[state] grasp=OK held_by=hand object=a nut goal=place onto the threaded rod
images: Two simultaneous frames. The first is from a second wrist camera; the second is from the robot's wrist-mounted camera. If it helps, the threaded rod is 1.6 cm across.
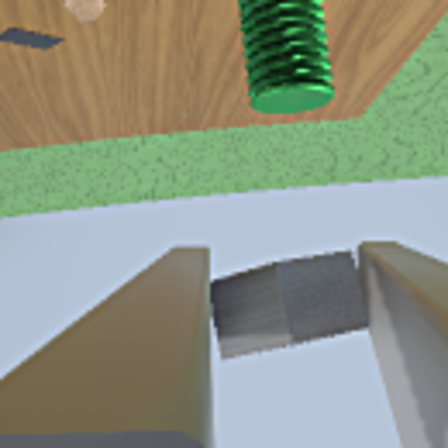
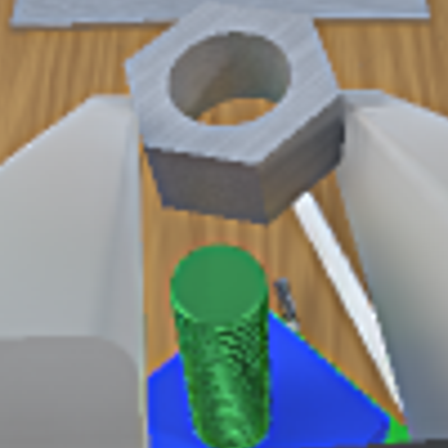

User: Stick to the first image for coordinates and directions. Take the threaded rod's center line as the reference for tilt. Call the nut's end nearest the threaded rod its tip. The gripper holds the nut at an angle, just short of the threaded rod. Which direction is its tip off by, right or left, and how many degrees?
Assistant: Left, 5.3 degrees
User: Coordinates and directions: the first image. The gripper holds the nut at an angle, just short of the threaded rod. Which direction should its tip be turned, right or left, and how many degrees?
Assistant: Right, 5.3 degrees
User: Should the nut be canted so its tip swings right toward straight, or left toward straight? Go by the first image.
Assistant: Right
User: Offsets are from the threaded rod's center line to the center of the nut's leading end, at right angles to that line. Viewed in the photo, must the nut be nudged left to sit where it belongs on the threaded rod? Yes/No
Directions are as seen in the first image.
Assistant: No
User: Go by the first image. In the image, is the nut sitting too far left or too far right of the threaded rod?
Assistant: Left
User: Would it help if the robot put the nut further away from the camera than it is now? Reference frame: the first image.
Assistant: No
